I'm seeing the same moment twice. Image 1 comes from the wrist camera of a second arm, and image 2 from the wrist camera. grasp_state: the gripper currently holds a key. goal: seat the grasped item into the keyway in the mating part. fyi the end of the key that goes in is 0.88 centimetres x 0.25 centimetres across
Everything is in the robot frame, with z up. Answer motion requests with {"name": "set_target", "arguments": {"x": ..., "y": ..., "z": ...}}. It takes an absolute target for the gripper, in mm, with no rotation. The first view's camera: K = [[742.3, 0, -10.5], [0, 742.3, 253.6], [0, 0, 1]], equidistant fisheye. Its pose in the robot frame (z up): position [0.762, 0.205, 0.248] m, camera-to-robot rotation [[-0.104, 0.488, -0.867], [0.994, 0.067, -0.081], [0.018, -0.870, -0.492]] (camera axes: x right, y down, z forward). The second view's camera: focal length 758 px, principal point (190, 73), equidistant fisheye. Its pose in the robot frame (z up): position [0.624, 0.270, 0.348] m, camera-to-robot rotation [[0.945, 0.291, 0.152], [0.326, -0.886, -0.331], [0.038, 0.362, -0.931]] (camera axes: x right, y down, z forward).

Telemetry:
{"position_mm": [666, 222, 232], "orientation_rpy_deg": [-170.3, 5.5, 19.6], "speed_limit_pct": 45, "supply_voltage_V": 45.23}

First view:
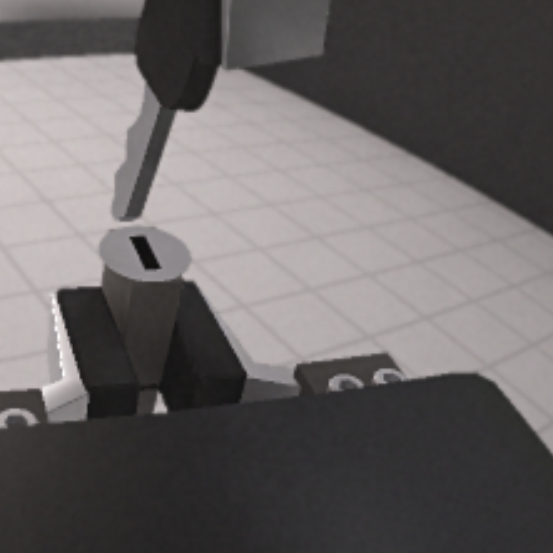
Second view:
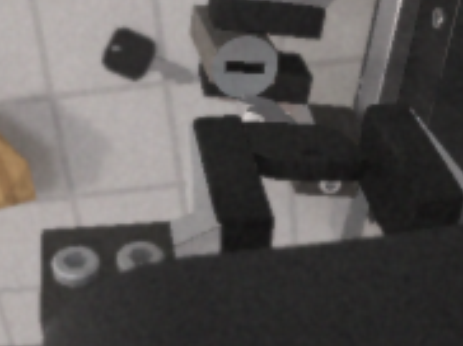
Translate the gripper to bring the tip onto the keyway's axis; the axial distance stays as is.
{"name": "set_target", "arguments": {"x": 665, "y": 227, "z": 232}}
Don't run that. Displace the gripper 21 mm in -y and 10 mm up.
{"name": "set_target", "arguments": {"x": 666, "y": 201, "z": 242}}
